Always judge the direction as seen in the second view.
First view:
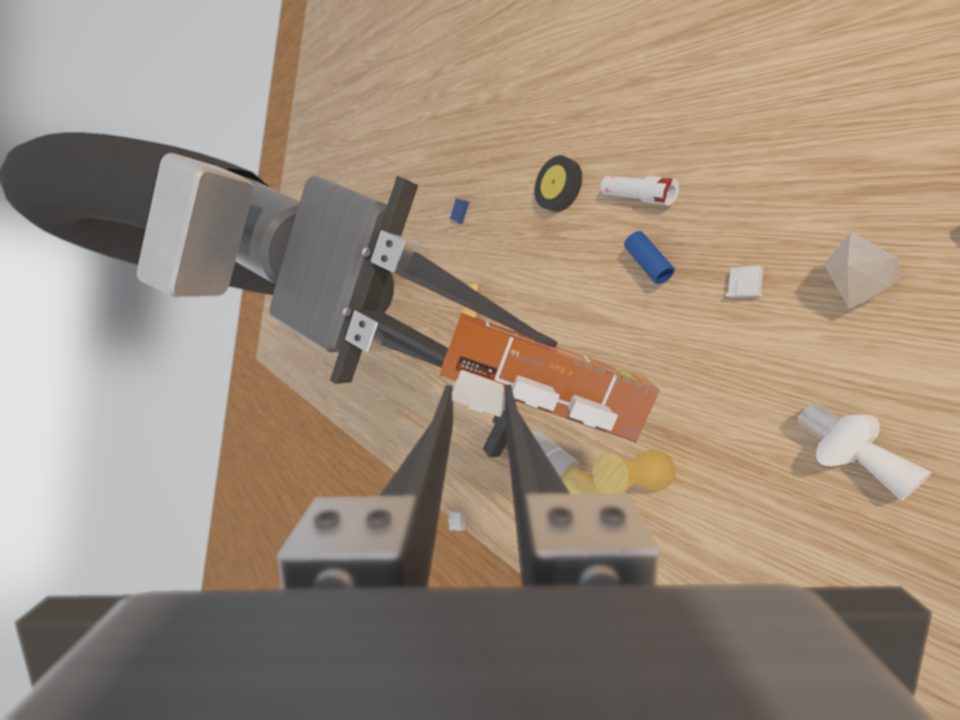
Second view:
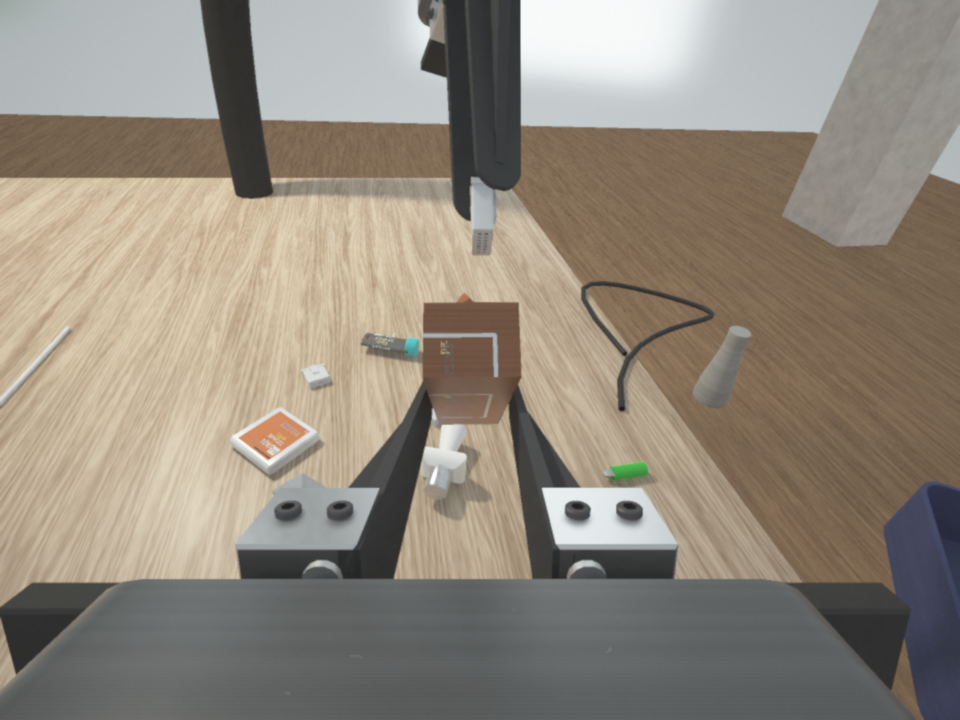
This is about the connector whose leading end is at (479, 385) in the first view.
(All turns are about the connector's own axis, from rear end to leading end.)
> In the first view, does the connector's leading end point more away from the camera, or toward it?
away

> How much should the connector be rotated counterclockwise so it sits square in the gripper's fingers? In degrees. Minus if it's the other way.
-21
